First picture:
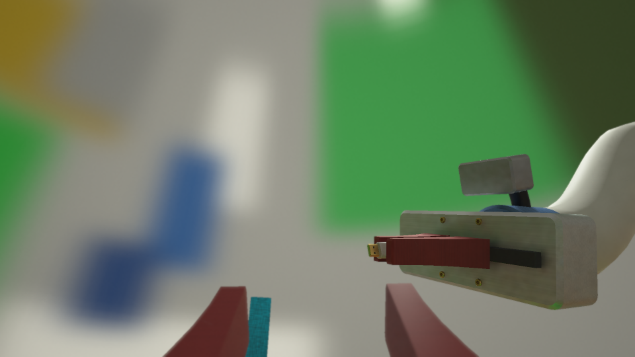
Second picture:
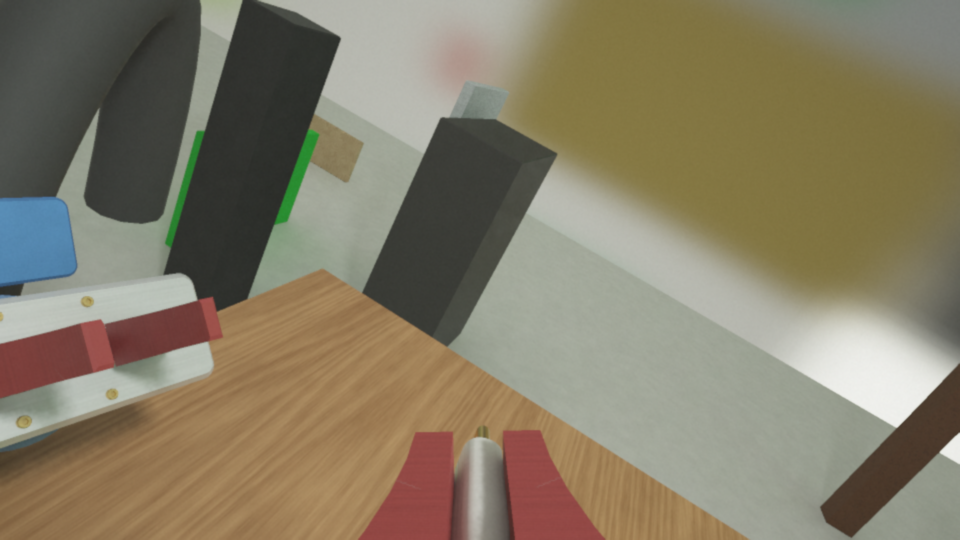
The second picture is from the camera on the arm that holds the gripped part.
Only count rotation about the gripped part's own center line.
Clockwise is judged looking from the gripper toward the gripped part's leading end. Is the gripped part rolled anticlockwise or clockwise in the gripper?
clockwise
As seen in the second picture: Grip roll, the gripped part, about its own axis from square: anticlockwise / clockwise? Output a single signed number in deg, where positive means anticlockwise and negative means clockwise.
-20.5
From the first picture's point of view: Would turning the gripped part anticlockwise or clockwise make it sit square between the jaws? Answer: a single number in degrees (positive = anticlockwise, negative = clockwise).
-20.5
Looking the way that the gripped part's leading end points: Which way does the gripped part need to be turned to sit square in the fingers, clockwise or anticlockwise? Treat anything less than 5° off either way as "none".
anticlockwise
